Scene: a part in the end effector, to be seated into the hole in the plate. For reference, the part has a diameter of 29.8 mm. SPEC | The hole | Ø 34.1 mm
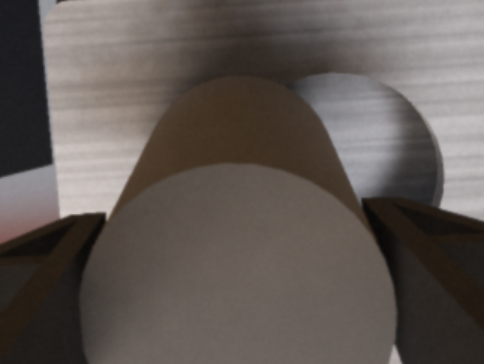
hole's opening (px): (333, 180)
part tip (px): (239, 169)
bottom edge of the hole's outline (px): (330, 284)
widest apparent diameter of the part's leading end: 190 px
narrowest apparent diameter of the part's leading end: 184 px
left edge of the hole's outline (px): (225, 178)
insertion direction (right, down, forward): [0.08, -0.17, 0.98]
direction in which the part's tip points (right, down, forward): [0.10, -0.17, 0.98]
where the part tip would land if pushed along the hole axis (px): (239, 168)
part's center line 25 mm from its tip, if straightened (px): (243, 208)
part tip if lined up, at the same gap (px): (334, 181)

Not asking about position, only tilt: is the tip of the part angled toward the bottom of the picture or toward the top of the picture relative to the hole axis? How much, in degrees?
0°

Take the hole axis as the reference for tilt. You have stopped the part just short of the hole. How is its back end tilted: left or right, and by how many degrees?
Left, 2°
